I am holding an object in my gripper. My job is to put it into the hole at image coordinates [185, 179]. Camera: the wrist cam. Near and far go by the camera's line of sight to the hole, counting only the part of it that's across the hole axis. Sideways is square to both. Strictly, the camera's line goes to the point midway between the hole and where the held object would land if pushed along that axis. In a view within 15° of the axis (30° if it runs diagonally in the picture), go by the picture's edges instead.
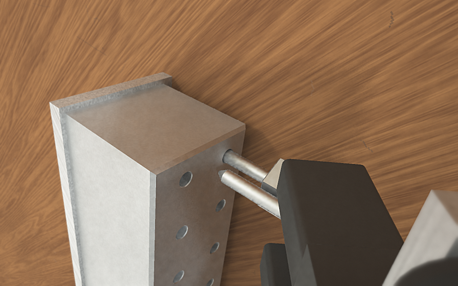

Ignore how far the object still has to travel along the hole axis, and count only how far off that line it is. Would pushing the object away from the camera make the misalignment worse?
Yes
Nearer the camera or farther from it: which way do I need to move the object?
Nearer the camera.
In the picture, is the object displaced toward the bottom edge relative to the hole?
No
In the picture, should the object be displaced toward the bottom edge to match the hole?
Yes
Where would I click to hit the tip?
[219, 172]
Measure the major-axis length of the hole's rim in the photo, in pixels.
17
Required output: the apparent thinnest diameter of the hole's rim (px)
9
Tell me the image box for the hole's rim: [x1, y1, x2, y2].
[179, 172, 191, 187]
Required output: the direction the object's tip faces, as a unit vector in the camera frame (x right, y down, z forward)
[-0.77, -0.42, 0.49]
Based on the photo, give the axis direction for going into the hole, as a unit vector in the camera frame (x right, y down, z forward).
[-0.76, -0.41, 0.50]
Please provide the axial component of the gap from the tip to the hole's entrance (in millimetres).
6.0
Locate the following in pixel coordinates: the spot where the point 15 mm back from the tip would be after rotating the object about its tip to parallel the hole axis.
[254, 193]
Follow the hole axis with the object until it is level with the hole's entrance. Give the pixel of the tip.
[206, 164]
